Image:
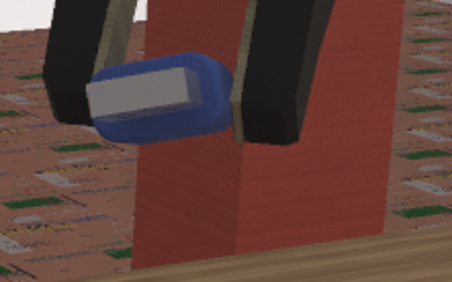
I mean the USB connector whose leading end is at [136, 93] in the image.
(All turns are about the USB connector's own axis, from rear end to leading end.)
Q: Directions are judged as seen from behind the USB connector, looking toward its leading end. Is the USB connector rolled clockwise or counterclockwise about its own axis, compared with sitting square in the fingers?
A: clockwise
